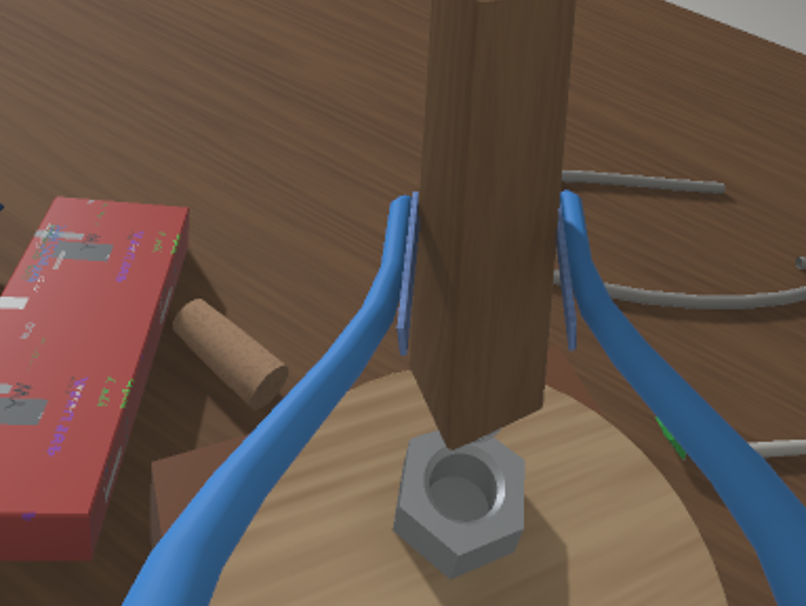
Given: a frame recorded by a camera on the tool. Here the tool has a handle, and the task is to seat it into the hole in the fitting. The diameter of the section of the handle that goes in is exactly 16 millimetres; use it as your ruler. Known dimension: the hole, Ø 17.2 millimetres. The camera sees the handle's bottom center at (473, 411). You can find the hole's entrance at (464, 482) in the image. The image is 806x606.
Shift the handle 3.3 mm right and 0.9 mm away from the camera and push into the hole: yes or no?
No. Tilt the handle's back end 7.3° right and 8.5° away from the camera, pivoting on its bottom. Then make that move, and guide it straight in.

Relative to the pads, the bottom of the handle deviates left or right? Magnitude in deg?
Left, 4.3°
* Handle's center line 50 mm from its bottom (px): (483, 268)
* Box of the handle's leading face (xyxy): [441, 382, 504, 442]
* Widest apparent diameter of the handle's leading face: 63 px
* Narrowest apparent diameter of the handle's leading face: 59 px
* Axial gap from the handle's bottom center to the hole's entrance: 26.3 mm
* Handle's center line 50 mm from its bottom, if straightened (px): (523, 252)
